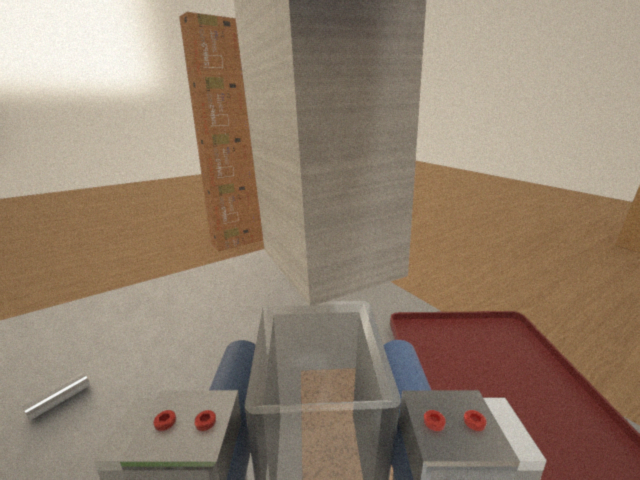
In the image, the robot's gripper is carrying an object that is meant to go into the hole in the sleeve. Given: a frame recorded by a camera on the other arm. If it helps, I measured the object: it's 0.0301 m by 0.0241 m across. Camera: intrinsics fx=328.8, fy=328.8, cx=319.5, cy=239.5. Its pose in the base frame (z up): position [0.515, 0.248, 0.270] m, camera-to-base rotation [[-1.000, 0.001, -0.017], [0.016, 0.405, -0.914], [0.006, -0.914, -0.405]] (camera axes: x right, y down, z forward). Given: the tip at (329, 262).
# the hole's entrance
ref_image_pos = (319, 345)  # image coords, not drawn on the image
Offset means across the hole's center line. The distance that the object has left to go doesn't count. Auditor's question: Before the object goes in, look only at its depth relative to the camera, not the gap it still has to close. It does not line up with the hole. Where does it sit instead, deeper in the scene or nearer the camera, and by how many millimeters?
Deeper in the scene, 3 mm
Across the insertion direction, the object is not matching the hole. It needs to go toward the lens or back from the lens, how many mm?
Toward the lens, 3 mm.
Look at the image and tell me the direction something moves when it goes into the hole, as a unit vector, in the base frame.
[0.00, 0.00, -1.00]
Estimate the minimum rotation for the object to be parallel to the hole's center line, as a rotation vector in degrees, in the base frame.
[-1, -3, 0]
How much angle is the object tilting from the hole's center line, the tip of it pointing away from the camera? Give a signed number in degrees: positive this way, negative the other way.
-0.5
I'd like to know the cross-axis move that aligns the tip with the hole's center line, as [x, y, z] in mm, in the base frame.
[2.5, 3.4, 0.0]
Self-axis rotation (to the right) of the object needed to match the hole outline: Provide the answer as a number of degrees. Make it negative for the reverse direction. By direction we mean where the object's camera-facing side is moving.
-22.7
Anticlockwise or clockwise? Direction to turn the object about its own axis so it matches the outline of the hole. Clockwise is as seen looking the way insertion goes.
clockwise
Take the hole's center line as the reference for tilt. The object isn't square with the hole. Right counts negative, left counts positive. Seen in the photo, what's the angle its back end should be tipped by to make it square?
-2.9°
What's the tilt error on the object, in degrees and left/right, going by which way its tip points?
2.9° right
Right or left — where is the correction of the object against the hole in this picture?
Left
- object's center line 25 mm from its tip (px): (325, 160)
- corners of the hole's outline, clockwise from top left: (273, 309), (359, 307), (383, 394), (261, 399)
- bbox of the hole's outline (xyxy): [261, 307, 383, 399]
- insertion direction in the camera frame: [0.00, 0.91, 0.40]
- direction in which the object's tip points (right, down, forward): [0.05, 0.92, 0.39]
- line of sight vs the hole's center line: 48.4 degrees
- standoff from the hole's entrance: 23 mm
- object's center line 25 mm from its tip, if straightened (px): (331, 160)
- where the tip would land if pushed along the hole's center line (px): (328, 336)
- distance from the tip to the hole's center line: 4 mm
